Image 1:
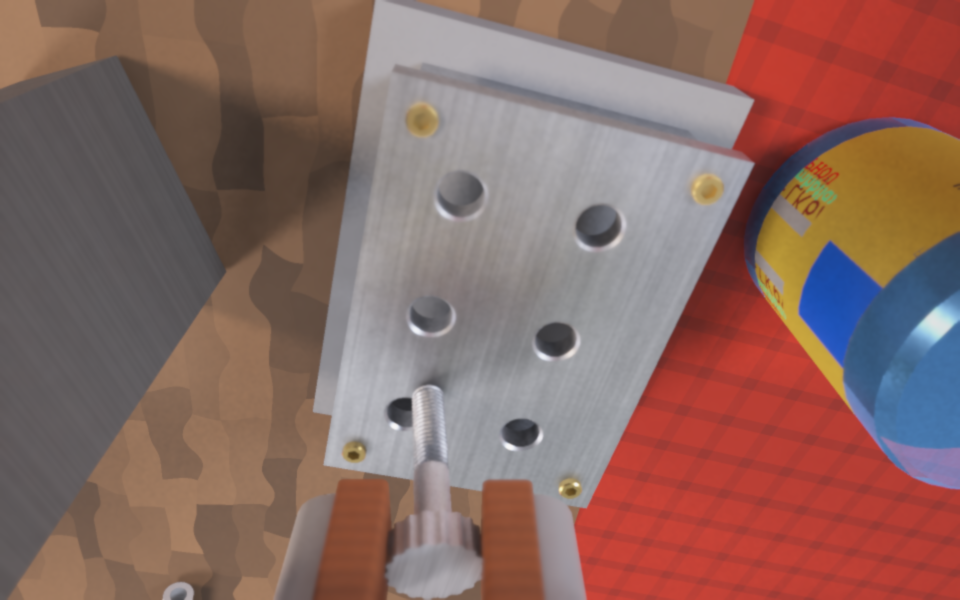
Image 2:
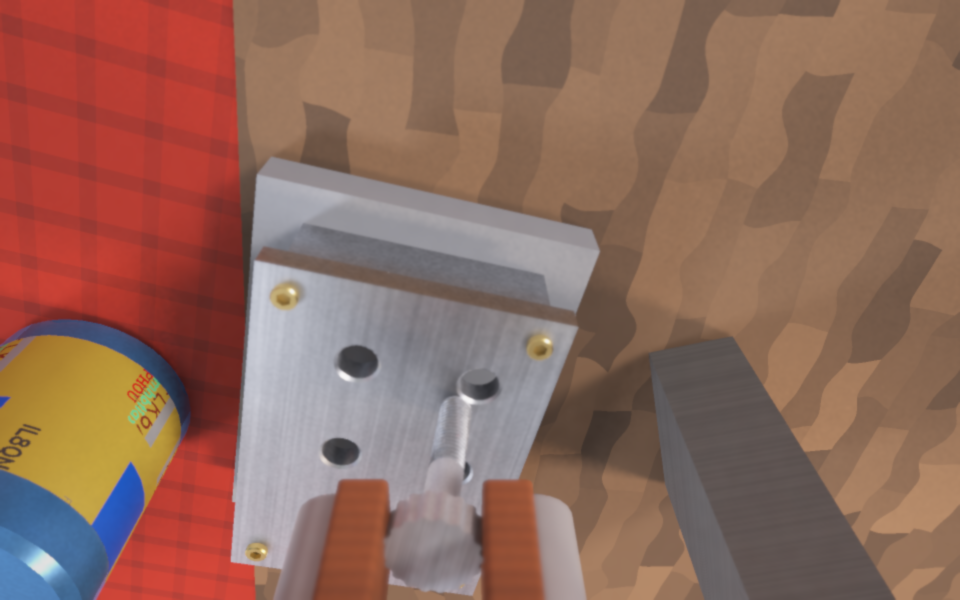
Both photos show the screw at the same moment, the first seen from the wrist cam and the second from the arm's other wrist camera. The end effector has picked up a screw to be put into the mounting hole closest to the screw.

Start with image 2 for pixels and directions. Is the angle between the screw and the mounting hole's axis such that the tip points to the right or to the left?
Right
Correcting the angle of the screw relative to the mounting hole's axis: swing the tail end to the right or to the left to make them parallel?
Right
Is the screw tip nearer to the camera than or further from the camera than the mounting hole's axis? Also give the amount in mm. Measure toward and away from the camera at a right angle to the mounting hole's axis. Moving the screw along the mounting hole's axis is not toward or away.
Further, 5 mm
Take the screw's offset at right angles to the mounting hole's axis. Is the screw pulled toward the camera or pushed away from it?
pushed
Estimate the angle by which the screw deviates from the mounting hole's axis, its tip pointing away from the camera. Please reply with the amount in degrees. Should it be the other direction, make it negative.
5.3
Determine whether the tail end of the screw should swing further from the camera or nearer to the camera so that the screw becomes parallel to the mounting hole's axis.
Further
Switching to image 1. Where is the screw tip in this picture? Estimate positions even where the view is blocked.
[428, 396]
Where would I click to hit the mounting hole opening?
[406, 414]
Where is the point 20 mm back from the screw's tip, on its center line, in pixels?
[431, 484]
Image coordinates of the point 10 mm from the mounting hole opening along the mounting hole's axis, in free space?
[401, 452]
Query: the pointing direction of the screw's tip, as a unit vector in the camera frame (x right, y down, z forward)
[-0.09, -0.59, 0.80]
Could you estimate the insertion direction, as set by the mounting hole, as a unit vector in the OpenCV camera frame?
[-0.02, -0.52, 0.86]
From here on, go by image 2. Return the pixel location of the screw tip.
[456, 408]
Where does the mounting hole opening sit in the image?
[479, 386]
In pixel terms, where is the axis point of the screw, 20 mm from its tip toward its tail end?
[444, 481]
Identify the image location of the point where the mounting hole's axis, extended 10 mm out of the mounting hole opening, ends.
[480, 423]
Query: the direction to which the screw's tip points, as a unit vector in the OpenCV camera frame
[0.06, -0.44, 0.90]
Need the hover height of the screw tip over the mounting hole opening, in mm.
0 mm
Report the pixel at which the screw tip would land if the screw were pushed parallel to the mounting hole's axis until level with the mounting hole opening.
[456, 406]
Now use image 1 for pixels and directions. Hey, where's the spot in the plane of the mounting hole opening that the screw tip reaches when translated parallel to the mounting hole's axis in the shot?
[428, 394]
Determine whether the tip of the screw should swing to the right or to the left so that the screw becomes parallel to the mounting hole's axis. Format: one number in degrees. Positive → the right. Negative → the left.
5.1
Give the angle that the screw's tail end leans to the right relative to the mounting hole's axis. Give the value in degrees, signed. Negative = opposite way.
5.1
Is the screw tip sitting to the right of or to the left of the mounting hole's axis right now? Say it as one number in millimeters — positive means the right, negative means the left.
4
